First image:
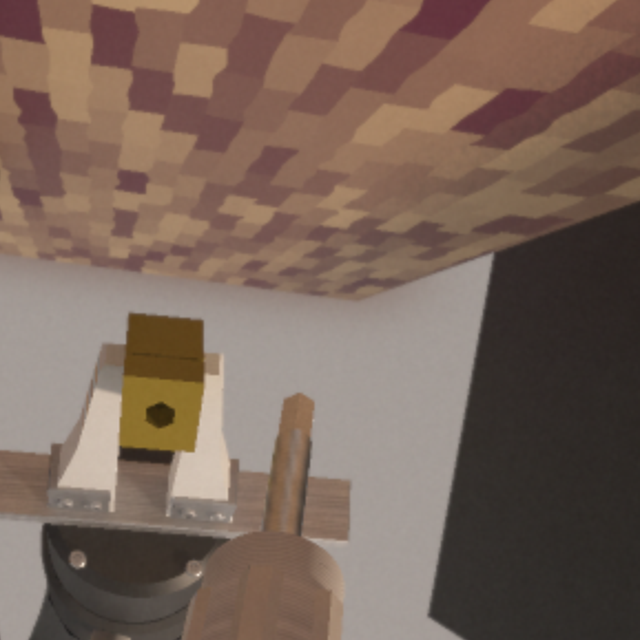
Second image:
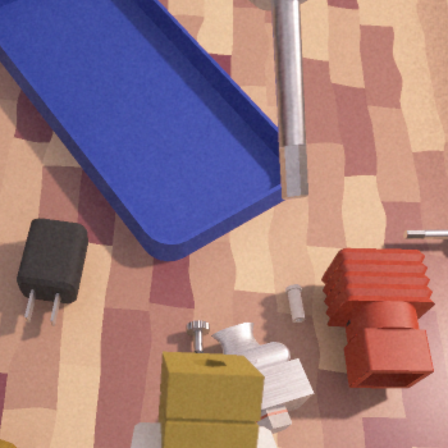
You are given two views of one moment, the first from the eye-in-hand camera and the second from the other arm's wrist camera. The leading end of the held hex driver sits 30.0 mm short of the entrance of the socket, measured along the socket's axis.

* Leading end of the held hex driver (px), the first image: (298, 406)
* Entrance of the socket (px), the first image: (160, 415)
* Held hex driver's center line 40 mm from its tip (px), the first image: (273, 586)
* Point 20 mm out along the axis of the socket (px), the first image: (158, 481)
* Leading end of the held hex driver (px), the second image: (295, 198)
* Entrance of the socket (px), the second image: (209, 362)
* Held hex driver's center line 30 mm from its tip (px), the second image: (287, 37)
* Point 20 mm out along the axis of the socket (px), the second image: (219, 243)
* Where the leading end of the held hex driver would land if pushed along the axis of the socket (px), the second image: (279, 341)
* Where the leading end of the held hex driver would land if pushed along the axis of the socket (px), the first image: (283, 306)
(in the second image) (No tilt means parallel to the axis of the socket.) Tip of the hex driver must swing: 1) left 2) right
1
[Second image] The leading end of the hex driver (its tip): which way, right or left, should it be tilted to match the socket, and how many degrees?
Left, 9°
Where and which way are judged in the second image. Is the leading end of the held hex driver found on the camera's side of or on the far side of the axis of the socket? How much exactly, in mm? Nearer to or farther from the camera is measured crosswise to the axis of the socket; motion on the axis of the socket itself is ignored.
Far side, 29 mm
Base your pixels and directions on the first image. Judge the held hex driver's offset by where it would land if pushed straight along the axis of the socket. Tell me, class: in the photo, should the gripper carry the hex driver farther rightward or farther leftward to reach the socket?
It should carry it farther leftward.
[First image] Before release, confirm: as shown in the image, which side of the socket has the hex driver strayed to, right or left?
Right
